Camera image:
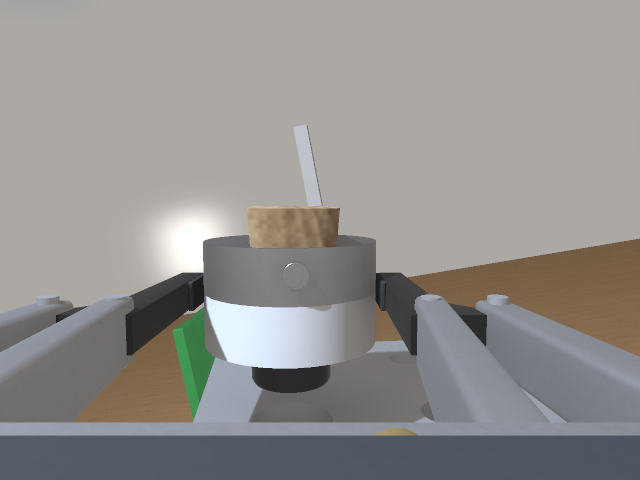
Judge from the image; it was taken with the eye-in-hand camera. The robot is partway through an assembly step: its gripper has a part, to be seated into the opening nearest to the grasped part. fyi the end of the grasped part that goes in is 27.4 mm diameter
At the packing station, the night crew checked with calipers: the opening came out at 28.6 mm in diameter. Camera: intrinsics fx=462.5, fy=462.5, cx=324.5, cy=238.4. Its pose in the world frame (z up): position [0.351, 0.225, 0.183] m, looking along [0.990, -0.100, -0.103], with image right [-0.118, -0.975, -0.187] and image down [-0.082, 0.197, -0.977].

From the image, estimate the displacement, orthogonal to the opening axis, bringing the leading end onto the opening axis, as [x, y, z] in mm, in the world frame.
[-2.2, 0.0, 0.0]
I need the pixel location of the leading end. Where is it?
(291, 377)
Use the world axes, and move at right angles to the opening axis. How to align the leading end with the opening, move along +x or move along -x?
-x
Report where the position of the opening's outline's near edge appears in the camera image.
(292, 441)
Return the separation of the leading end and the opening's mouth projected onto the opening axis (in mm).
14.5 mm
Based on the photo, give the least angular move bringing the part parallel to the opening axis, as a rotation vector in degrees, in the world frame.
[0, 0, 0]
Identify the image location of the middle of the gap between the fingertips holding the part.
(291, 285)
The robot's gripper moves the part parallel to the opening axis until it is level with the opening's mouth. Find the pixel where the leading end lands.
(291, 417)
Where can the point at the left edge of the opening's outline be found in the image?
(250, 422)
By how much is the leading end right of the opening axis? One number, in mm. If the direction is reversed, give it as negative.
-0.1
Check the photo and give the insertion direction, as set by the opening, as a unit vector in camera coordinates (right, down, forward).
[0.00, 1.00, 0.08]
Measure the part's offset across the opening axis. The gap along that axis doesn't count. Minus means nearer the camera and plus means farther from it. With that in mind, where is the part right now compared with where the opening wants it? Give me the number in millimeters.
+2.2 mm
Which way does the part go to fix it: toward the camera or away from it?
Toward the camera, 2.2 mm.
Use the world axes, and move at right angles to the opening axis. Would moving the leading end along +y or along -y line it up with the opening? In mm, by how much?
0.0 mm
